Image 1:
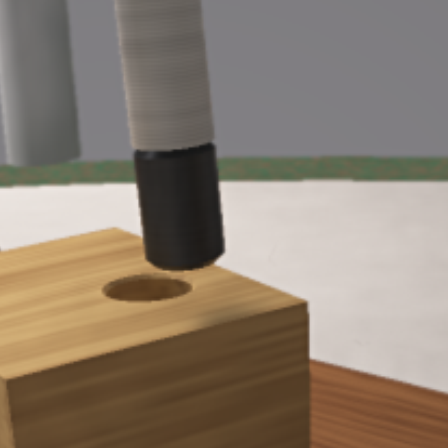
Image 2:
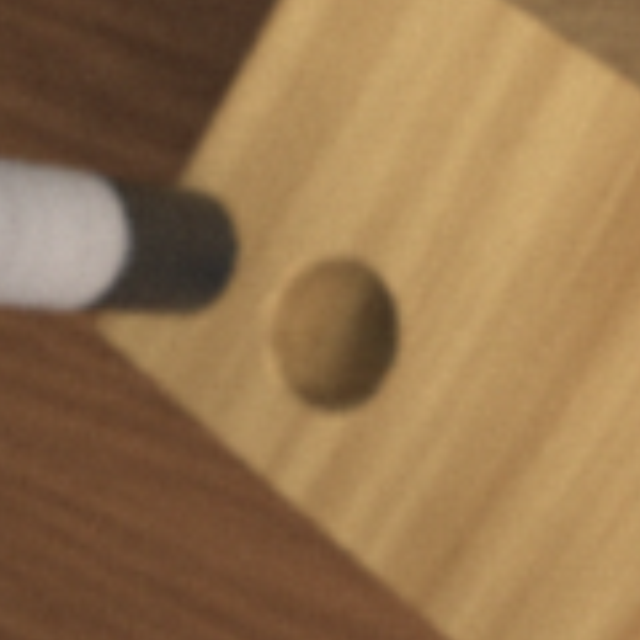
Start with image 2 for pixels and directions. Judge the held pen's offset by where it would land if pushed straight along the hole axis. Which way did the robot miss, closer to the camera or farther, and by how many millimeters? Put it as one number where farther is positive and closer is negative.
+9 mm
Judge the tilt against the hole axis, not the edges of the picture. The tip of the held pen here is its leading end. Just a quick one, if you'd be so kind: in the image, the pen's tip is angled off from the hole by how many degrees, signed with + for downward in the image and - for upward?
+2°
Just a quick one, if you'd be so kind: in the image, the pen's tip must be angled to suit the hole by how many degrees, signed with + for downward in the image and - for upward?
-2°
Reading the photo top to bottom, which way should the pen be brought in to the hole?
Toward the bottom
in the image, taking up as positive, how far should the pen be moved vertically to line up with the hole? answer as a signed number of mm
-6 mm
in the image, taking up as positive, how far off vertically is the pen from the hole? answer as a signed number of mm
+6 mm
